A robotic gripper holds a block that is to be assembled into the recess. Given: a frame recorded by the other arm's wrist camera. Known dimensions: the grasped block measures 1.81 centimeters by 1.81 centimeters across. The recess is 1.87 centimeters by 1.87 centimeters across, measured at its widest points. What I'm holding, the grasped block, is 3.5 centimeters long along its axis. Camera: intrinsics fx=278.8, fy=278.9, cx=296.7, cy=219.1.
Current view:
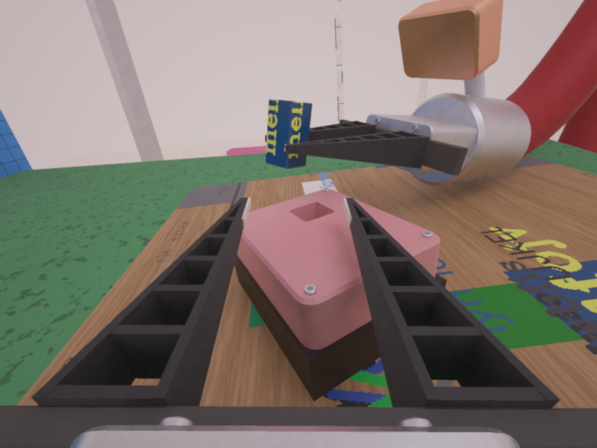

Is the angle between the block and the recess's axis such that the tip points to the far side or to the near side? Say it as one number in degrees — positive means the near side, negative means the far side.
+3
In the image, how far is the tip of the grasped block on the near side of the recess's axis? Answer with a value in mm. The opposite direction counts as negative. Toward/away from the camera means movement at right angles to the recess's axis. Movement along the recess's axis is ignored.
-26
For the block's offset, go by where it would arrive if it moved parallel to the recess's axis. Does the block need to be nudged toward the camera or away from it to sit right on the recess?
Toward it
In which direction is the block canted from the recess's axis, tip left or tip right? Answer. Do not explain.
left
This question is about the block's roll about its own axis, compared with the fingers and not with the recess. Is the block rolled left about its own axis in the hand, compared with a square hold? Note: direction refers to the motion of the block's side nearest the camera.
no
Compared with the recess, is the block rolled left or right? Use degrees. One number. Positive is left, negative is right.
-23
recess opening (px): (311, 211)
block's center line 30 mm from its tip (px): (290, 110)
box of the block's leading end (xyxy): [264, 160, 307, 169]
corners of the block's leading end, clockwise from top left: (264, 162), (283, 160), (307, 165), (288, 169)
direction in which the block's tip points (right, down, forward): [-0.10, 0.92, 0.38]
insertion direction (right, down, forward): [0.10, 0.89, 0.44]
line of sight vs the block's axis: 79°
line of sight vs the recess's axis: 65°
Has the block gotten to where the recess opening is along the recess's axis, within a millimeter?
no
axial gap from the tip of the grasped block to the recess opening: 20 mm
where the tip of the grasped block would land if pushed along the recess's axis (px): (289, 195)
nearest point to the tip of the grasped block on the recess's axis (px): (308, 175)
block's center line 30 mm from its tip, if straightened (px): (279, 110)
